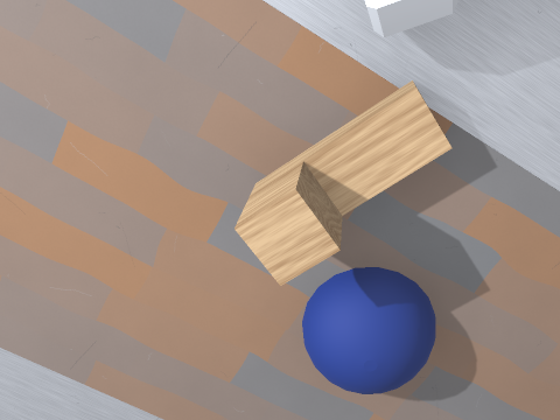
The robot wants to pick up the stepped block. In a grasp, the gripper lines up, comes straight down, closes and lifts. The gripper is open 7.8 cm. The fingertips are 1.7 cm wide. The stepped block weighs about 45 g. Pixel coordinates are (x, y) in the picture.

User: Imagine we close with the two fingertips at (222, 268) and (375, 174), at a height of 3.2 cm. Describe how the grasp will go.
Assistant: It's held firmly, and lifts cleanly.
